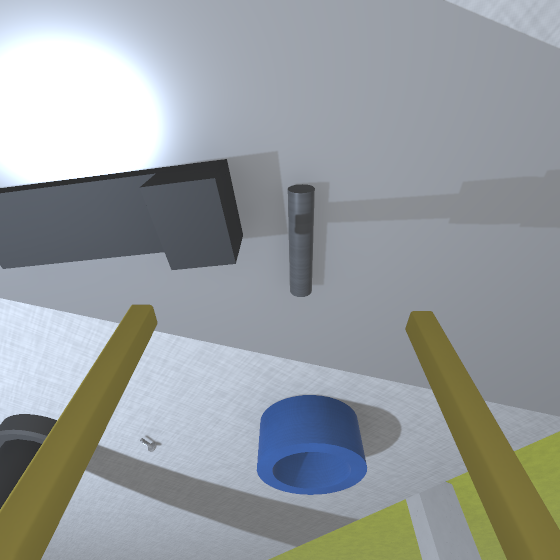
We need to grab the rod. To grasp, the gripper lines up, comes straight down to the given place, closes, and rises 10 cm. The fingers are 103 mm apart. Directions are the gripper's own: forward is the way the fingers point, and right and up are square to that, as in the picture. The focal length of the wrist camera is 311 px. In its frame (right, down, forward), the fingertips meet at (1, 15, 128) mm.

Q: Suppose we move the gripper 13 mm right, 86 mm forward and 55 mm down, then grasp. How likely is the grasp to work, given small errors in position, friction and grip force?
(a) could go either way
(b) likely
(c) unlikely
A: a

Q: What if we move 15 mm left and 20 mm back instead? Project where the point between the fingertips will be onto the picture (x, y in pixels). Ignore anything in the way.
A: (240, 352)

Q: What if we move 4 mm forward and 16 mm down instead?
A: (280, 338)

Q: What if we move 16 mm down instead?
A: (280, 344)

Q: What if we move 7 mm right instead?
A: (298, 317)

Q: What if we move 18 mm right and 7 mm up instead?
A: (327, 305)

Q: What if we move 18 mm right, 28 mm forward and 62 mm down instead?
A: (310, 363)

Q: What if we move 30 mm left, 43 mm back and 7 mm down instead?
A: (180, 426)

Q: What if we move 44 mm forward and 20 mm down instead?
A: (281, 291)
